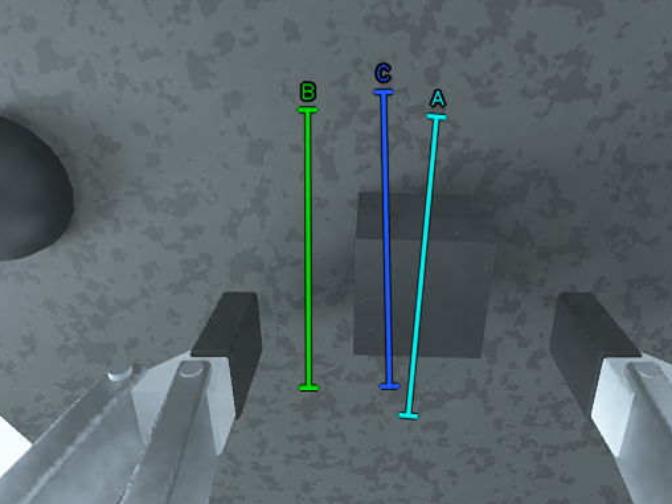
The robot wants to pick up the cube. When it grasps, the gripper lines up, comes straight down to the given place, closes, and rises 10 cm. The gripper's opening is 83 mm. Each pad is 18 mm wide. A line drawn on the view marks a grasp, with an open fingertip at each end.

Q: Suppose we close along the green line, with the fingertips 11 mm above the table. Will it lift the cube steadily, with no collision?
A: No.
